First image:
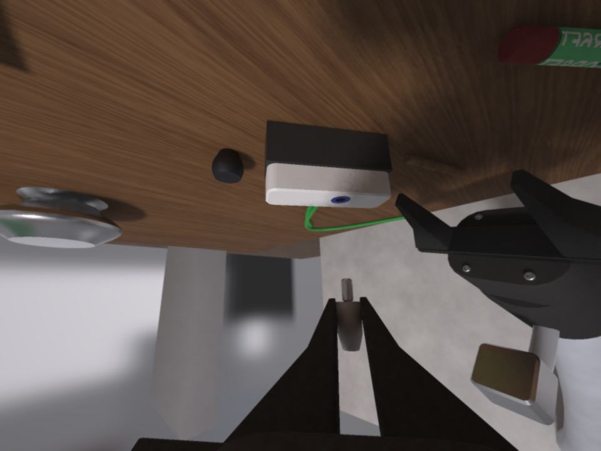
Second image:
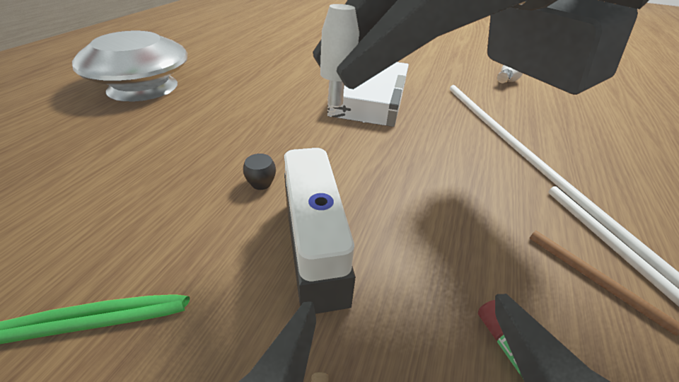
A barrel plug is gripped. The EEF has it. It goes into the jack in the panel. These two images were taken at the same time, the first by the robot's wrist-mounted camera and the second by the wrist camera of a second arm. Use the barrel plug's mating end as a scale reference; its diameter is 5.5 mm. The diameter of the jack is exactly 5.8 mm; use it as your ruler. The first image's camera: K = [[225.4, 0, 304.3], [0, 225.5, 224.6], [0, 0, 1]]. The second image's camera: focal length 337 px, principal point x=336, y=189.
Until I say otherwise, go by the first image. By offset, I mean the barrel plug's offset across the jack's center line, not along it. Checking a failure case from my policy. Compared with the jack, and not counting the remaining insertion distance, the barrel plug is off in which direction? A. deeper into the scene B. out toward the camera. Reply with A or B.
B

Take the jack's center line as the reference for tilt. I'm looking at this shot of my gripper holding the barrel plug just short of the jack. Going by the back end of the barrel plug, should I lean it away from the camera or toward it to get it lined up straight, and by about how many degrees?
Away from the camera, 3°
